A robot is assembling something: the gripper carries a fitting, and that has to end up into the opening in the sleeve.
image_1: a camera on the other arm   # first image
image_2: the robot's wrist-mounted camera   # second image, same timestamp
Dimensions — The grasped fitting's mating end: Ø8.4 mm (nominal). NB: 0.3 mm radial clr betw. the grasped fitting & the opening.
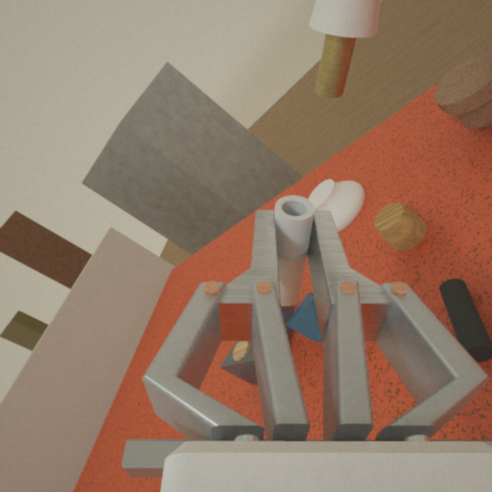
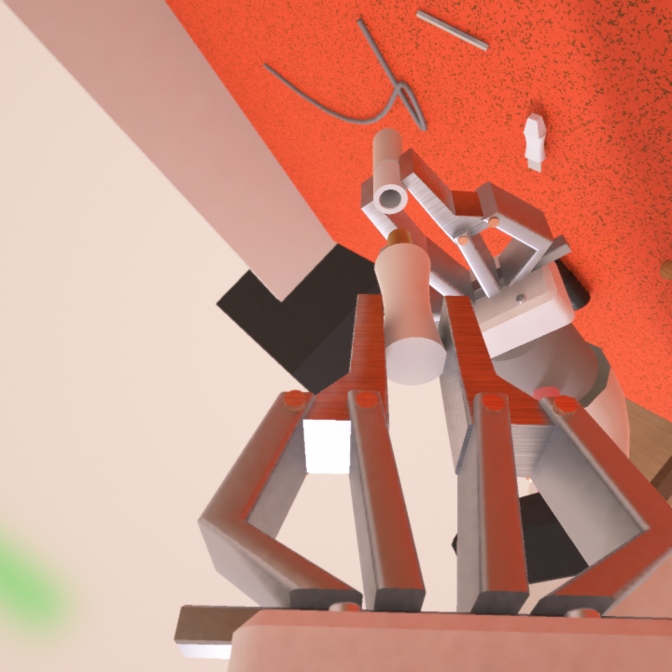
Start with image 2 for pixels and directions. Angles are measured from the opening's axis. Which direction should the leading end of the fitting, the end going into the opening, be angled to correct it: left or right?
right

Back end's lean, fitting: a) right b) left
a

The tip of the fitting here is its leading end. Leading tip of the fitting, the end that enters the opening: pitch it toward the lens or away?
Toward the lens

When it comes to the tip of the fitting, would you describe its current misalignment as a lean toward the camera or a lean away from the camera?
Away

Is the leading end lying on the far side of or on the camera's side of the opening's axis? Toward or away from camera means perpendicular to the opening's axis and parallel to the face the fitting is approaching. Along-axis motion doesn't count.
Camera's side

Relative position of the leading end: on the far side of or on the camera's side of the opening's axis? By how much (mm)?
Camera's side, 9.0 mm

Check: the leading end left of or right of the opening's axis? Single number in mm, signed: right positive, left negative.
+2.6
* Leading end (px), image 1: x=329, y=92
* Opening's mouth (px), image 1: x=294, y=207
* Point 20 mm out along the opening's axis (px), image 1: x=300, y=158
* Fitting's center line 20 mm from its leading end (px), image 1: x=345, y=15
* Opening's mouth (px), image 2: x=390, y=199
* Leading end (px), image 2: x=399, y=238
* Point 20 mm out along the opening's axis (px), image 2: x=391, y=228
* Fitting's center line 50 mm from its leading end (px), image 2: x=410, y=336
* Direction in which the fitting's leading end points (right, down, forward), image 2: [0.02, -0.67, 0.74]
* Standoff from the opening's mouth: 38.7 mm
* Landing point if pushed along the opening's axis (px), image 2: x=395, y=179
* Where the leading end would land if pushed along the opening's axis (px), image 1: x=312, y=197
